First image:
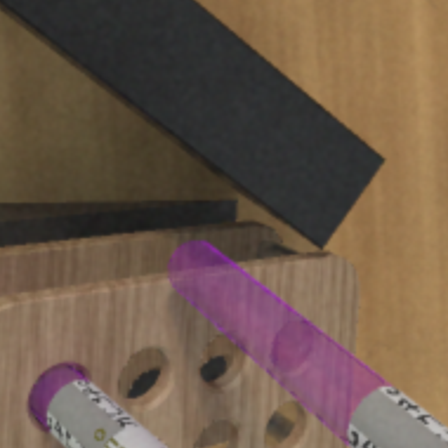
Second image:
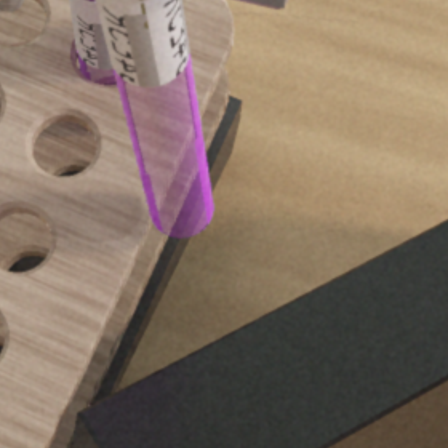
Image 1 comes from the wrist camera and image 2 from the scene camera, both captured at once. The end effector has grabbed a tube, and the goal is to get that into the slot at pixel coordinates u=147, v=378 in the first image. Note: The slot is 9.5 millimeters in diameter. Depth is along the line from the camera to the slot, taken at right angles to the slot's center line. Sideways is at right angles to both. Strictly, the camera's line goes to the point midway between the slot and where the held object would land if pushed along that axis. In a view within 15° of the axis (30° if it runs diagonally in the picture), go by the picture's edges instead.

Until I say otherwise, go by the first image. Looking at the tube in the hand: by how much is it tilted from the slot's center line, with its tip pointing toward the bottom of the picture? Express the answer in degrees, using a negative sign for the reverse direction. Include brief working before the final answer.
Tip at [190, 264]
50 mm back along its center line: [390, 432]
If it were straight, that would be at [412, 383]
The difference has a component of 53.3 px toward the bottom of the picture
At about 8.76 px/mm, that's 53.3 / 8.76 = 6.1 mm
Its back end leans asin(6.1 / 50) = 7° that way, so its tip points toward the top of the picture
So: -7

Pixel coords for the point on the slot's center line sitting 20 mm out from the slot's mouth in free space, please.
[215, 430]

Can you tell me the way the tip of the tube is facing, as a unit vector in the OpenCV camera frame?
[-0.53, -0.19, 0.83]

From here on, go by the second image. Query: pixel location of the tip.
[181, 210]

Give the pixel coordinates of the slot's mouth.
[63, 143]

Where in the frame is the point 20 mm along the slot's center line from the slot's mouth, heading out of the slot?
[54, 95]

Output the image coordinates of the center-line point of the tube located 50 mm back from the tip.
[147, 41]

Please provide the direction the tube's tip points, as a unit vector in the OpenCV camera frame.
[0.14, 0.45, 0.88]

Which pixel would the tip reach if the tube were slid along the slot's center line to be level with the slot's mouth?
[181, 220]

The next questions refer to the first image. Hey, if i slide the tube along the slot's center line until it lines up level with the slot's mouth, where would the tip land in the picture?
[174, 256]

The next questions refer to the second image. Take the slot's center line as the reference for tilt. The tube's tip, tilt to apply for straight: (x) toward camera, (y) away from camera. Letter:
y

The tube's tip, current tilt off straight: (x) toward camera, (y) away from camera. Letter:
x
